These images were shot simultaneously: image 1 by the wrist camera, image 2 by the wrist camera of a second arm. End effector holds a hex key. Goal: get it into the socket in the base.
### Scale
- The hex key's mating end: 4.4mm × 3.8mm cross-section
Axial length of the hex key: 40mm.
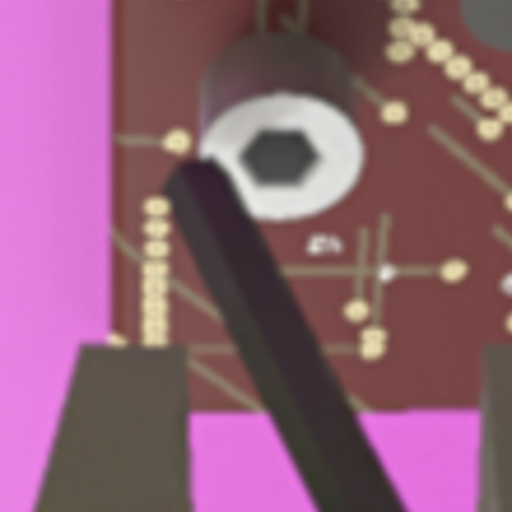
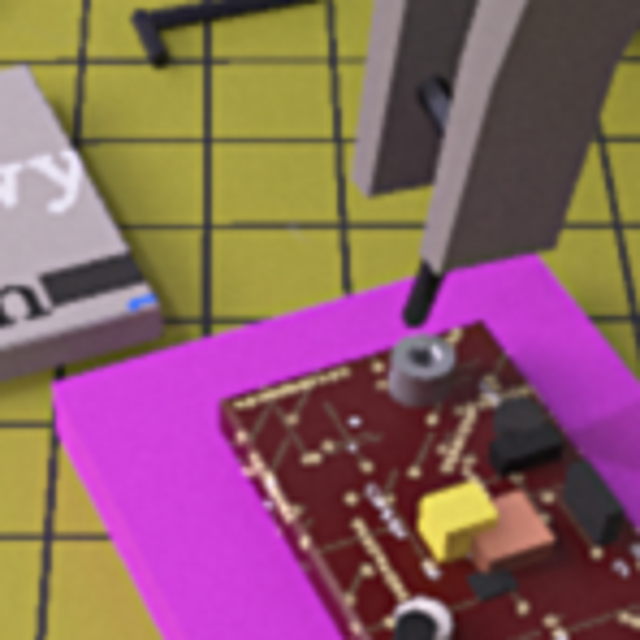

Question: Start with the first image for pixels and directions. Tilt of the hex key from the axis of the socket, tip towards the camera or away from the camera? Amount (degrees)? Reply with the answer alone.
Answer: towards, 1 degree
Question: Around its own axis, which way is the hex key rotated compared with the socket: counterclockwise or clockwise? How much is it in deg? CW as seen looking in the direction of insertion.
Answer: counterclockwise, 3 degrees
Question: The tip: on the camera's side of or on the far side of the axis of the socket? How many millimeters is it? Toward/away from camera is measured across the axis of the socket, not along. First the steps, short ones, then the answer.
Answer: The first image: tip at (194, 179), socket at (280, 158)
The second image: tip at (413, 318), socket at (423, 355)
Let g be the gap along the axis, d the offset away from the first image's camera, and s the offset to the right in the first image
s ≈ -5.1 mm
In the first image it looks 0.9 mm out along the axis: 0.64 g + 0.76 d + 0.02 s = 0.9
In the second image it looks 5.3 mm out along the axis: 0.73 g - 0.39 d - 0.56 s = 5.3
Solving: g = 2.8 mm, d = -1.0 mm
Answer: camera's side, 1.0 mm
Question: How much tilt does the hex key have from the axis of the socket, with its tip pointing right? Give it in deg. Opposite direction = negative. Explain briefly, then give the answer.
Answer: Tip at (194, 179)
20 mm back along its center line: (315, 420)
If it were straight, that would be at (199, 431)
The difference has a component of 116.3 px right
At about 19.64 px/mm, that's 116.3 / 19.64 = 5.9 mm
Its tail end leans asin(5.9 / 20) = 17° that way, so its tip points left
Answer: -17
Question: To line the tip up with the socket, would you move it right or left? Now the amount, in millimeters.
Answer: right, 5.1 mm
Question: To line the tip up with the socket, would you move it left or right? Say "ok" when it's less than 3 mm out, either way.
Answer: right
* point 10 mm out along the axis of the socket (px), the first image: (288, 273)
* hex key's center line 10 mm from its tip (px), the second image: (428, 282)
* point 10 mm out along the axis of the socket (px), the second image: (429, 304)
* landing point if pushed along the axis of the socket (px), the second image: (412, 332)
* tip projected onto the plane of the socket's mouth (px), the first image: (194, 148)
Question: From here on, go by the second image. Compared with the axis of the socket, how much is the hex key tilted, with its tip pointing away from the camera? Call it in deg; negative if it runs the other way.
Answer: 15
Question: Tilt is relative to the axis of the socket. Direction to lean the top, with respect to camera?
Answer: Away from the camera.
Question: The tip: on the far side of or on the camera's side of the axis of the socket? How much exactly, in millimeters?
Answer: far side, 4.7 mm
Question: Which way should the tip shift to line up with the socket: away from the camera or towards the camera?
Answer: towards
